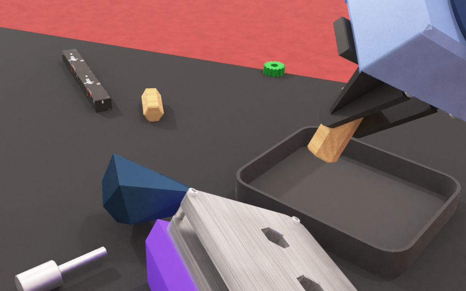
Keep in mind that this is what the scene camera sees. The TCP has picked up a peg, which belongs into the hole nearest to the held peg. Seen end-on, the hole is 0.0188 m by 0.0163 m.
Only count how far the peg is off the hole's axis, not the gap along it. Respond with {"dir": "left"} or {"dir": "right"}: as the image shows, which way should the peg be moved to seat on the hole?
{"dir": "right"}
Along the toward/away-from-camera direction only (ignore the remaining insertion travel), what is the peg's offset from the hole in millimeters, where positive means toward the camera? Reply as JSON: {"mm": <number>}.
{"mm": 4.3}
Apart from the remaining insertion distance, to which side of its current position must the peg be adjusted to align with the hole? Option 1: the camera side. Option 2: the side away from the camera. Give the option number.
2
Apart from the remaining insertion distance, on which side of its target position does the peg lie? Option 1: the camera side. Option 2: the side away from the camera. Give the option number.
1
